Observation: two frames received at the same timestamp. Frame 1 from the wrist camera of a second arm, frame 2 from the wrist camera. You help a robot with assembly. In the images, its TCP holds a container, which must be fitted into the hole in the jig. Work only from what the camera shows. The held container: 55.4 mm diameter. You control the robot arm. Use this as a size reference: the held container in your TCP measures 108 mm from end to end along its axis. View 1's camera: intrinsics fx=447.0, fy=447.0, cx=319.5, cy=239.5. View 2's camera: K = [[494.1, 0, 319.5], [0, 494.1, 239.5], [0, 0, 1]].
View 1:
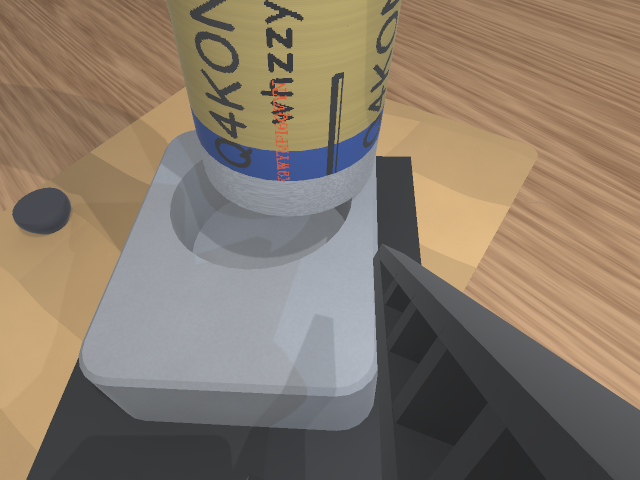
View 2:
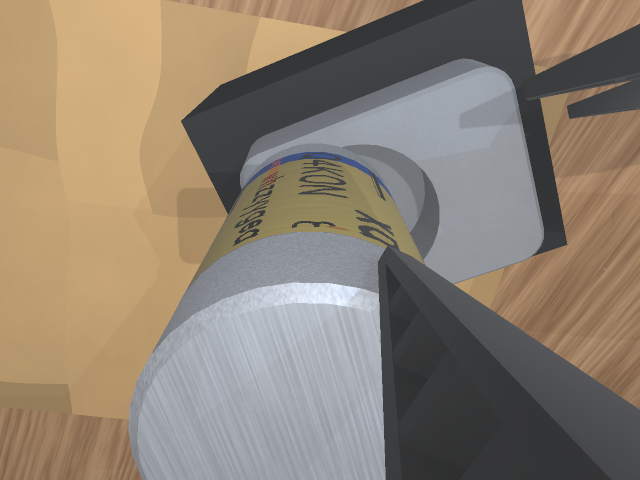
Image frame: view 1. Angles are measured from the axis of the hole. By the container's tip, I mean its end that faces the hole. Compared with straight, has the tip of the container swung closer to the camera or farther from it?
farther
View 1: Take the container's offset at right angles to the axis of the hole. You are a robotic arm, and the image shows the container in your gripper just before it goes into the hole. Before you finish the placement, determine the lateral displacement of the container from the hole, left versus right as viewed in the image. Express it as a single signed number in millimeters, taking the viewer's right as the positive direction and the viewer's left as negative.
+11.1 mm
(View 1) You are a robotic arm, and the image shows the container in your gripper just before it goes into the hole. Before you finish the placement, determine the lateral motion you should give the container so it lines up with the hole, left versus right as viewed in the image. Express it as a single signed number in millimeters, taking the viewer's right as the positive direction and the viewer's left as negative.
-11.1 mm
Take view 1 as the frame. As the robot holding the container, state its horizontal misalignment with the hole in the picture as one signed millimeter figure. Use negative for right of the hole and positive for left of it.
-11.1 mm
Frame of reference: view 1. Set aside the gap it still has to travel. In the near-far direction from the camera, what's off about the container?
It's too far from the camera.
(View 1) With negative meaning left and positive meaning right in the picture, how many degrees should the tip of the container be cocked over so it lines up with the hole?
4°
